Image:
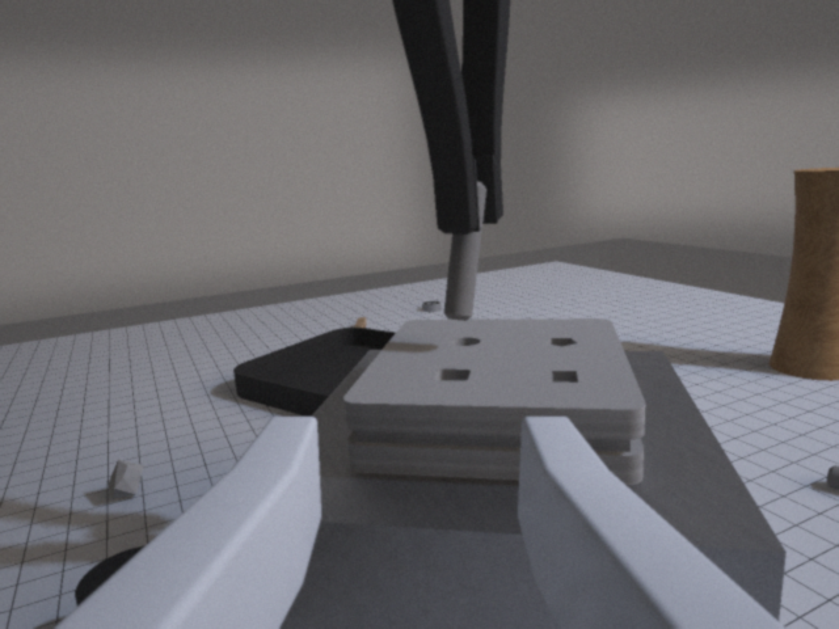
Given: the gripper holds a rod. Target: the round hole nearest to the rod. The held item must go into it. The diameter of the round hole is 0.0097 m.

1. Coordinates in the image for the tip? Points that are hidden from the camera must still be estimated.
(457, 319)

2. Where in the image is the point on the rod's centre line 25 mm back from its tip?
(465, 243)

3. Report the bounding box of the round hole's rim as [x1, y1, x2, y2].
[452, 337, 480, 345]

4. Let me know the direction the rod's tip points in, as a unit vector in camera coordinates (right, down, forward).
[-0.11, 0.99, 0.01]

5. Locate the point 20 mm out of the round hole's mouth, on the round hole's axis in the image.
(464, 283)

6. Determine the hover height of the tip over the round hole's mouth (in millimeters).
9.5 mm

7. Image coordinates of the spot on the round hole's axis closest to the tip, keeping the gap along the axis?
(465, 314)

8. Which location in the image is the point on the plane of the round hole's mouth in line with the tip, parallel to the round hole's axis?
(458, 348)

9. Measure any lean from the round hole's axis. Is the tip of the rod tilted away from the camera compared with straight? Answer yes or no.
no

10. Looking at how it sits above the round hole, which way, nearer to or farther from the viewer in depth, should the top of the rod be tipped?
Toward the viewer

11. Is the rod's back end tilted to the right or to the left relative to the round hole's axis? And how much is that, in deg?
right, 9 degrees

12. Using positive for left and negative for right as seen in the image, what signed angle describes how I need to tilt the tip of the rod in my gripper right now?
-9°

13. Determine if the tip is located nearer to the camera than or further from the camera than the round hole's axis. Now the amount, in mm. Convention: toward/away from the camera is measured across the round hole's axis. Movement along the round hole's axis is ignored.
nearer, 6.9 mm

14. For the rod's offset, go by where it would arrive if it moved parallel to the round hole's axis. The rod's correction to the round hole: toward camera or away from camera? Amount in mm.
Away from camera, 6.9 mm.
